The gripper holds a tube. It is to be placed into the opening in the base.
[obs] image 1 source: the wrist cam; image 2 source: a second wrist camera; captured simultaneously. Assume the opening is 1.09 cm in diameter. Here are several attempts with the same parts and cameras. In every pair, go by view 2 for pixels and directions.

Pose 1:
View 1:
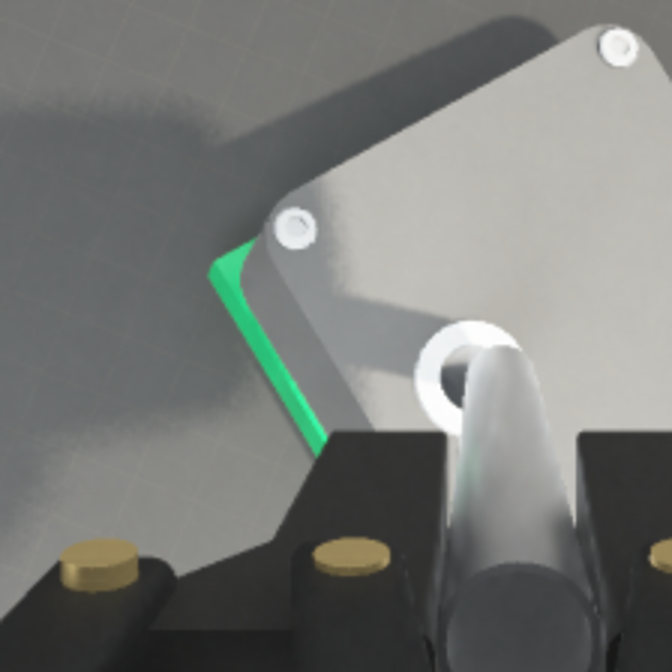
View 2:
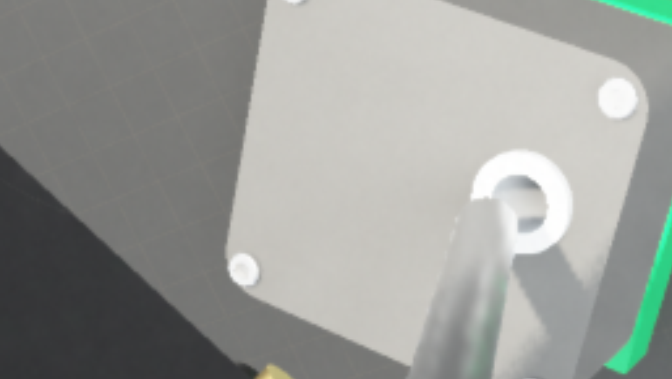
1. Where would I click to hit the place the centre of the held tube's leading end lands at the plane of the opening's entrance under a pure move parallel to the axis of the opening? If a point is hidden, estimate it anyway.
(533, 197)
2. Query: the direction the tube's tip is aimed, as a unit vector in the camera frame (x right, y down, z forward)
[0.13, -0.34, 0.93]

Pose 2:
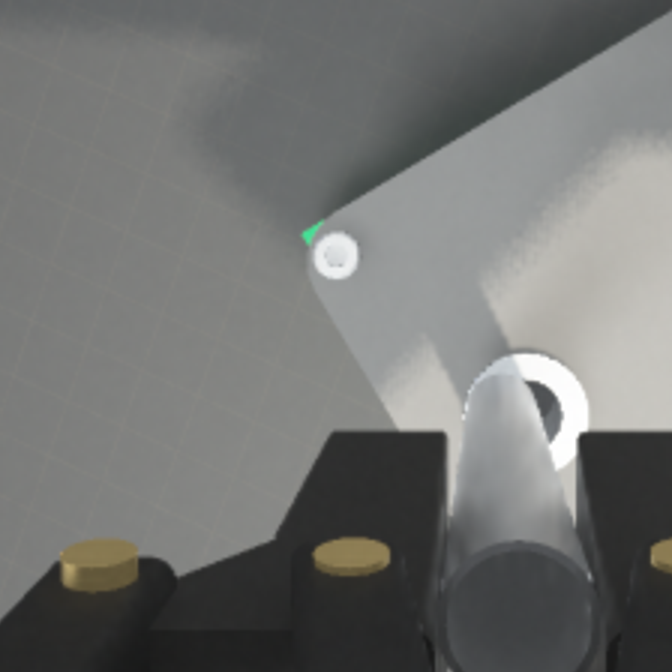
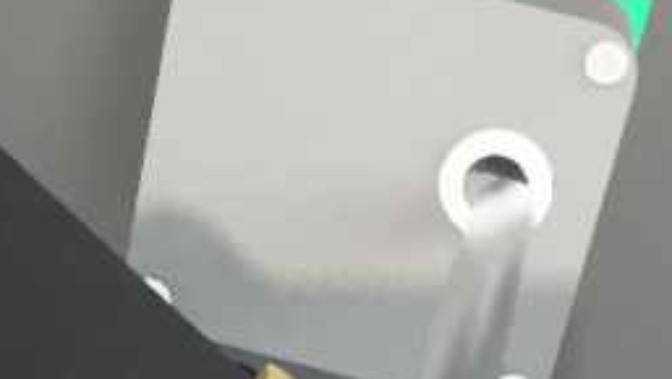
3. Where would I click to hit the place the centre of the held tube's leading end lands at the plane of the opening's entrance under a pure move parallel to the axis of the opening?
(506, 207)
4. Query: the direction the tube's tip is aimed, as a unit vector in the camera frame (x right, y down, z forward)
[0.16, -0.36, 0.92]

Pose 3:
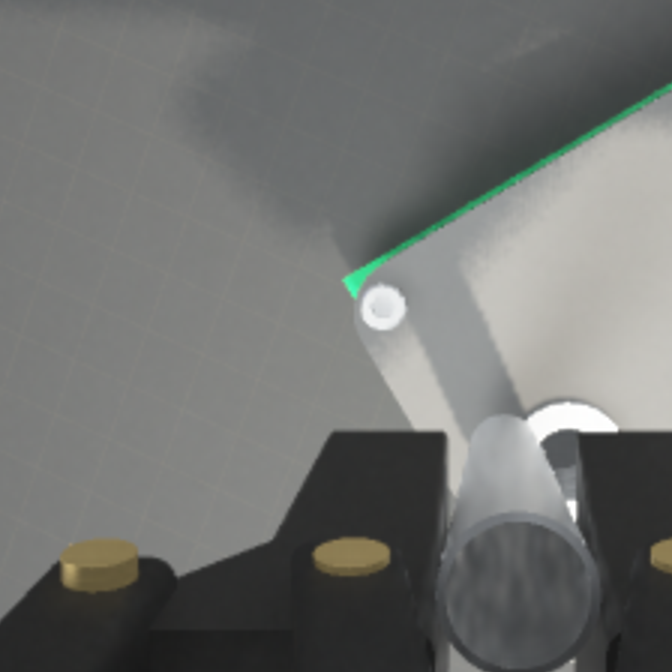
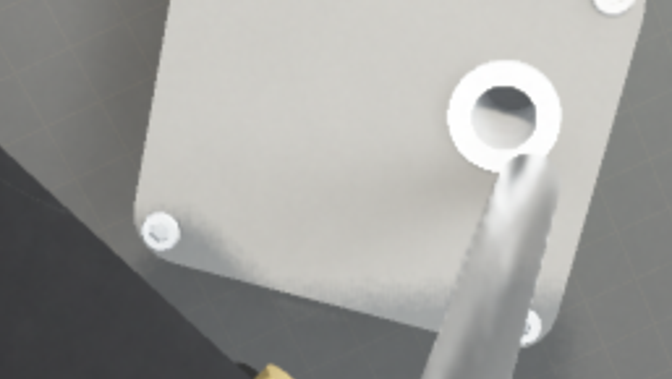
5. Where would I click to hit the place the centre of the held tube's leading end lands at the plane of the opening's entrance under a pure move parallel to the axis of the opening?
(531, 172)
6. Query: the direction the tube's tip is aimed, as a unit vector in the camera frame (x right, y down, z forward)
[0.19, -0.39, 0.90]

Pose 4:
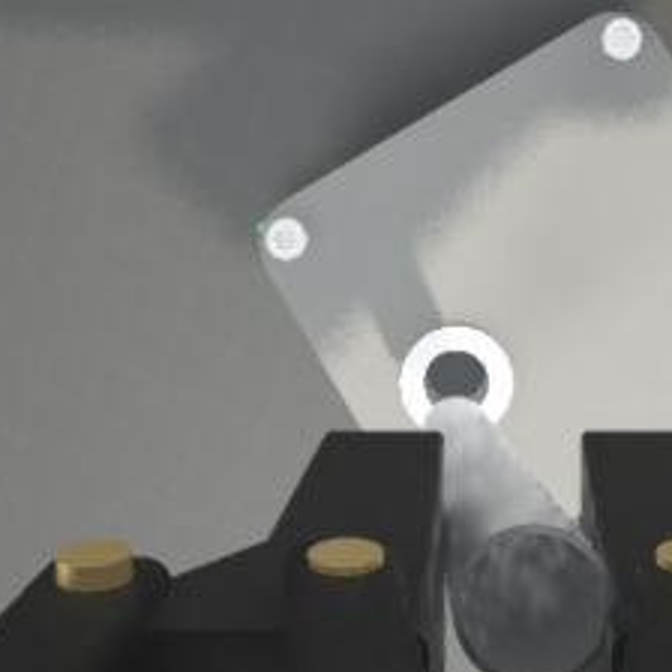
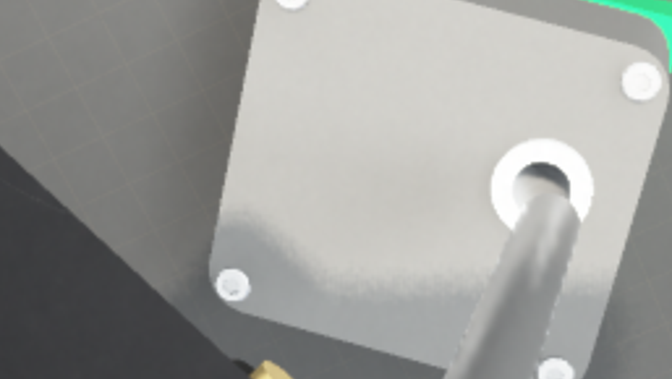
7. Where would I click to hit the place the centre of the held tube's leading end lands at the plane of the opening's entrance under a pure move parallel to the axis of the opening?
(561, 173)
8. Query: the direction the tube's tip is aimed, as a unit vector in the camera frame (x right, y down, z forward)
[0.21, -0.34, 0.91]

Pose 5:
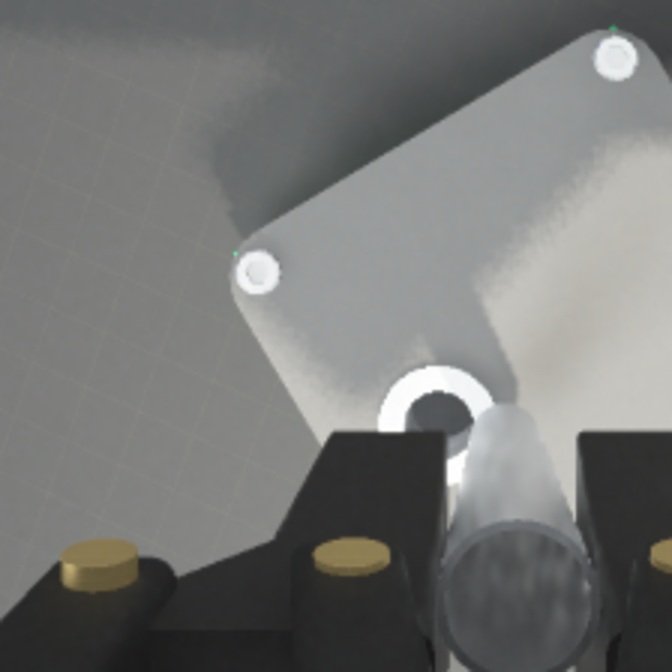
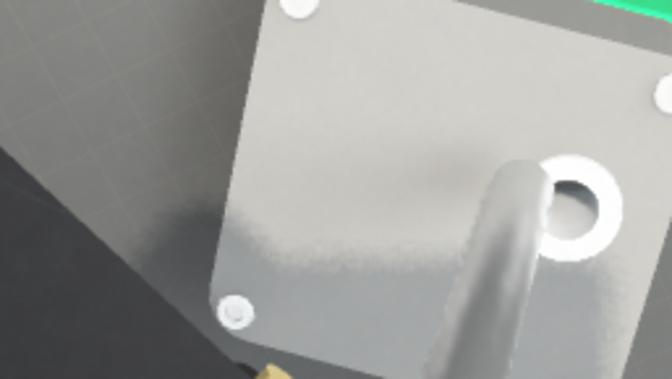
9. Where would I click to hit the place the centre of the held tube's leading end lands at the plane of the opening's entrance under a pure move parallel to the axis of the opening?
(527, 167)
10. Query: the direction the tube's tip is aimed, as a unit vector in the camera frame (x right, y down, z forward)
[0.18, -0.39, 0.90]

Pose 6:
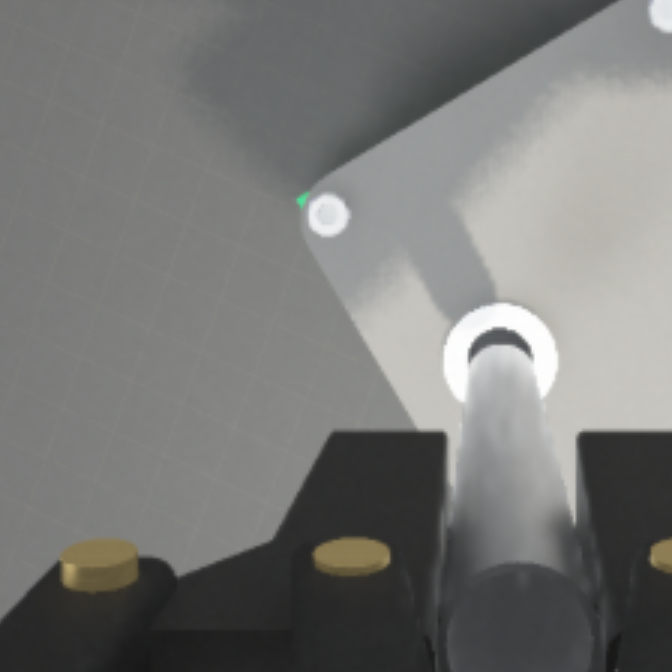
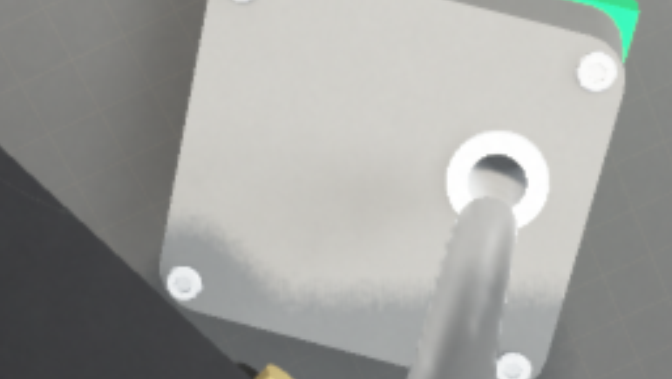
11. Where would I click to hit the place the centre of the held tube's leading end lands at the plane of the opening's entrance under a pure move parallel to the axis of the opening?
(497, 183)
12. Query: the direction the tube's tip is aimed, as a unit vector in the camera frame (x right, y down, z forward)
[0.13, -0.34, 0.93]
